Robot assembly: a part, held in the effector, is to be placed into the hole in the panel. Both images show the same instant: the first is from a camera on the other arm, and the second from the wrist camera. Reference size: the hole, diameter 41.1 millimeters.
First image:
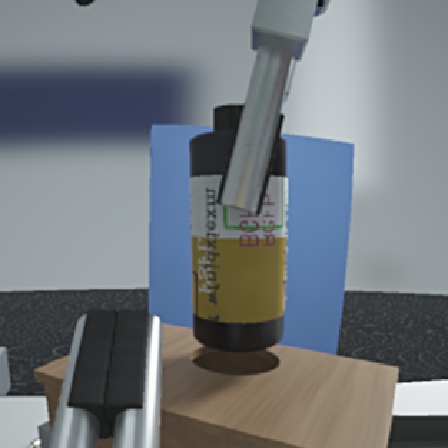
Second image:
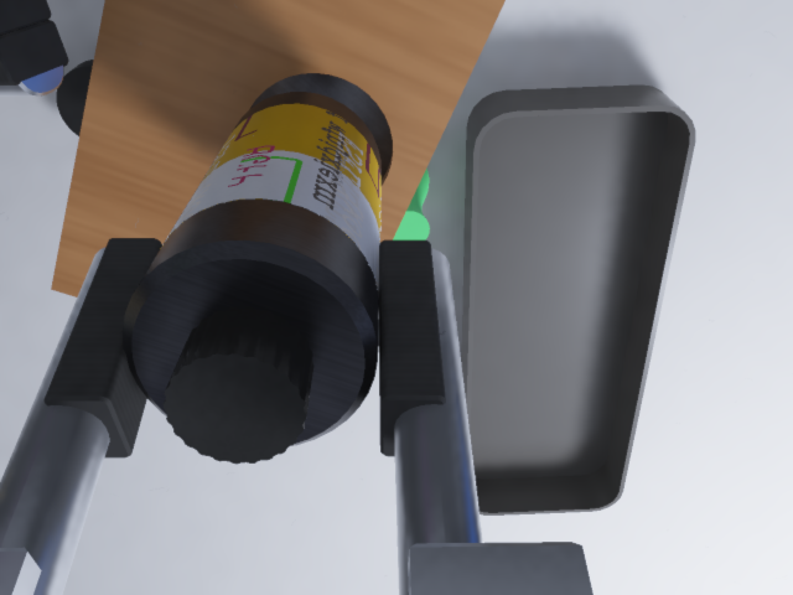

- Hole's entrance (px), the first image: [235, 358]
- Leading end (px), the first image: [238, 338]
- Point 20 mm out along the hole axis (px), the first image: [237, 315]
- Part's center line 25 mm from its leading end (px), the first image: [238, 282]
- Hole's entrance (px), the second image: [317, 149]
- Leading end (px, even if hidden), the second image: [304, 166]
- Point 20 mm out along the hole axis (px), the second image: [311, 179]
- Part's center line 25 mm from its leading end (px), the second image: [294, 204]
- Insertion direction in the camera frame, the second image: [-0.02, -0.55, 0.84]
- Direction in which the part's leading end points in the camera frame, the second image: [-0.01, -0.51, 0.86]
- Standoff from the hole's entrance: 10.3 mm
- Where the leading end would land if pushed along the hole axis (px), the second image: [308, 152]
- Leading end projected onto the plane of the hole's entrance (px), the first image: [236, 360]
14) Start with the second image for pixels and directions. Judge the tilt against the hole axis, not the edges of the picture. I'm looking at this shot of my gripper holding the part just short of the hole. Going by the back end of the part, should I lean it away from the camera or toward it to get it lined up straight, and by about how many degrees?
Away from the camera, 2.3°
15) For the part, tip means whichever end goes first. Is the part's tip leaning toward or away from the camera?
It's leaning away from the camera.
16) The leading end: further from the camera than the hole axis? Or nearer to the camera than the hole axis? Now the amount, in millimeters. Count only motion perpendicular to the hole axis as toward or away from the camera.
Further, 1.4 mm
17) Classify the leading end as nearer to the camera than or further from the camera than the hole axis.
Further
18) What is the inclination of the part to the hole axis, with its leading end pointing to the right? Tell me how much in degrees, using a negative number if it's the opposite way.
1.3
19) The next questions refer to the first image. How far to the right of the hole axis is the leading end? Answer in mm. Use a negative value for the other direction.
0.8
